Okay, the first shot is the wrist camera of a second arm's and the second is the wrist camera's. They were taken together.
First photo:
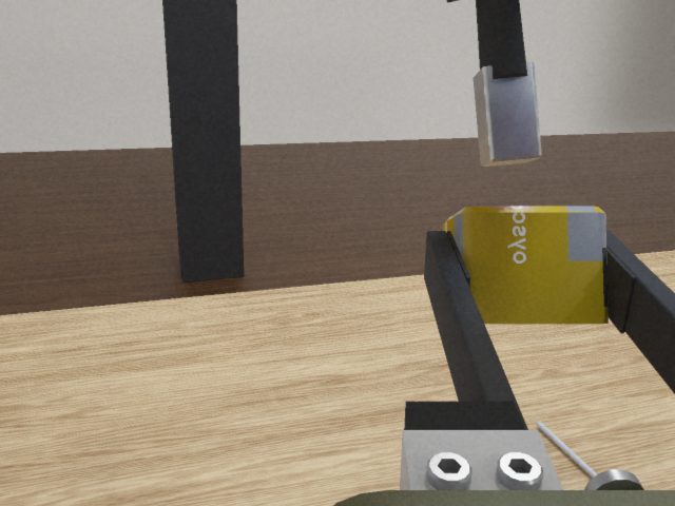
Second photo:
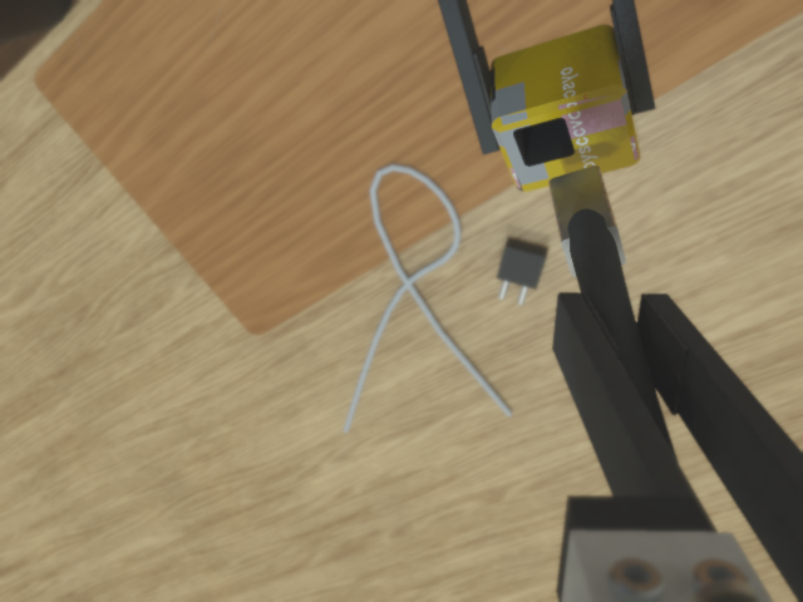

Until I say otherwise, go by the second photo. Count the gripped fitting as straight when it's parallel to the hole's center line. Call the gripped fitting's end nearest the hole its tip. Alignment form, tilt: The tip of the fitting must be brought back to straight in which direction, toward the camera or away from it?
The tip must be brought back 6° toward the camera.
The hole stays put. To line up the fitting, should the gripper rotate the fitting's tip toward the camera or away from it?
Rotate the tip 6° toward the camera.
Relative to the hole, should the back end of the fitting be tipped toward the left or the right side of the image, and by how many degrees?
Toward the left side, 4 degrees
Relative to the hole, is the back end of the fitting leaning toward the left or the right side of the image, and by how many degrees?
Toward the right side, 4 degrees
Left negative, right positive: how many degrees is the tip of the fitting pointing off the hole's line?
-4°
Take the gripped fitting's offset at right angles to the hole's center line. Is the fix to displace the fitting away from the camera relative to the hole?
No
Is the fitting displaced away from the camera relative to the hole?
Yes
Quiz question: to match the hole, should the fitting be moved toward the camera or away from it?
Toward it
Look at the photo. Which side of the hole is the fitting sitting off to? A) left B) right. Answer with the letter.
B
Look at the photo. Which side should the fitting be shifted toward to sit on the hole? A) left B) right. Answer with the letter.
A
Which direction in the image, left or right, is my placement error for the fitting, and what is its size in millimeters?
Right, 6.6 mm
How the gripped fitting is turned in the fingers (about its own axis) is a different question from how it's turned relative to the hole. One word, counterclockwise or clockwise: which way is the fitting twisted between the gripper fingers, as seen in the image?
counterclockwise
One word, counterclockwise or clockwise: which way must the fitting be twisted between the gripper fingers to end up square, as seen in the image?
clockwise
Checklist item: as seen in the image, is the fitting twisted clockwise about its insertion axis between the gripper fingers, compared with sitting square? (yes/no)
No
